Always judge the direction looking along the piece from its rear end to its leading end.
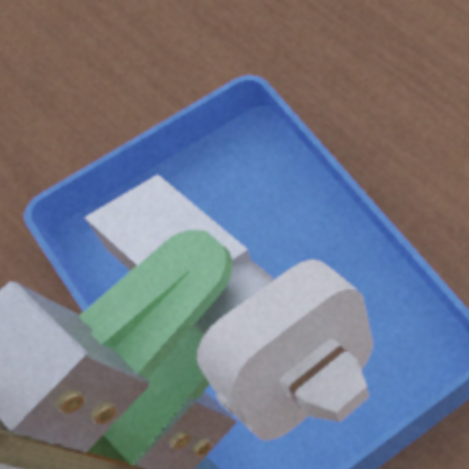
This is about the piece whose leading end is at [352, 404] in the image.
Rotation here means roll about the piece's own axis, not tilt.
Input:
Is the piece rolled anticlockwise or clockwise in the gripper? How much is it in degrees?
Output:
18° anticlockwise
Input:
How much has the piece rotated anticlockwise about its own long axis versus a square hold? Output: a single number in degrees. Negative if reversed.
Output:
18
